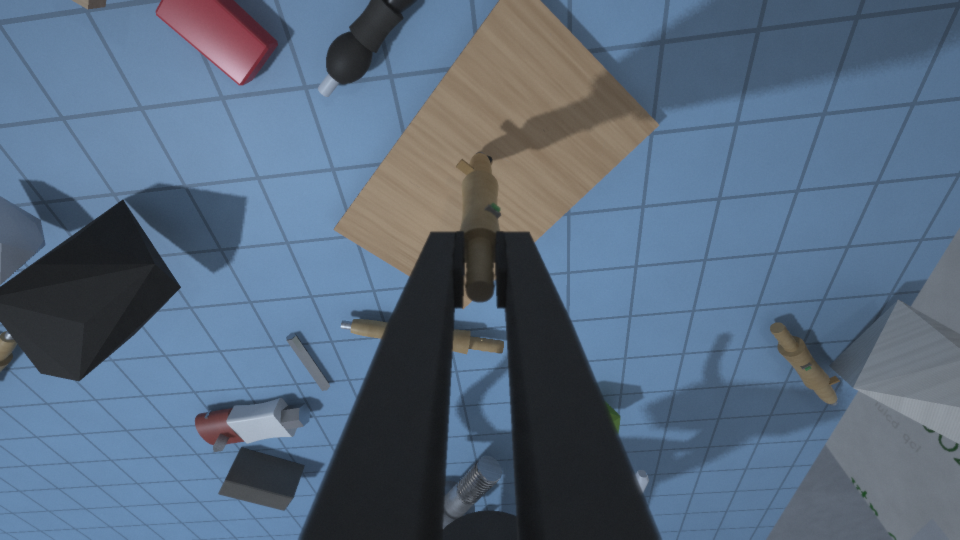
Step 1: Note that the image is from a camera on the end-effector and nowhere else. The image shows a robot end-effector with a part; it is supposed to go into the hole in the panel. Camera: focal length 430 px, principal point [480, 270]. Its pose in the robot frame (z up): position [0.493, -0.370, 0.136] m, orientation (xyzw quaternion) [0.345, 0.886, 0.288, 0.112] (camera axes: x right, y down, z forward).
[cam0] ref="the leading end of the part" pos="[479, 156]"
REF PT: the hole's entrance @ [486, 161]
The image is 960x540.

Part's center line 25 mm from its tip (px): [479, 188]
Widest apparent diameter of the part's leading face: 11 px
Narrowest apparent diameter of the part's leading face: 10 px
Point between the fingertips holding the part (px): [480, 249]
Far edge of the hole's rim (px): [486, 167]
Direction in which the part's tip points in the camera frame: [0.00, -0.59, 0.81]
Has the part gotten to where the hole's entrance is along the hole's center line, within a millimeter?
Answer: Yes
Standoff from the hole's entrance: 0.0 cm
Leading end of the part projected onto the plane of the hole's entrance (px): [479, 156]
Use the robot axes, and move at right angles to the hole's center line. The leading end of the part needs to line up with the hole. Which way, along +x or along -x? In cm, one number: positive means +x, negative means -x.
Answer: -0.1
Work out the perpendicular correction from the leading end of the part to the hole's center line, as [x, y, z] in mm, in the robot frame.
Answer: [-0.5, 2.9, 0.0]
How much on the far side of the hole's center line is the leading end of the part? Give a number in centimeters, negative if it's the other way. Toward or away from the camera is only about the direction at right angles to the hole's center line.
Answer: -0.2
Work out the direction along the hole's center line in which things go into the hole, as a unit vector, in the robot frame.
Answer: [0.00, 0.00, -1.00]
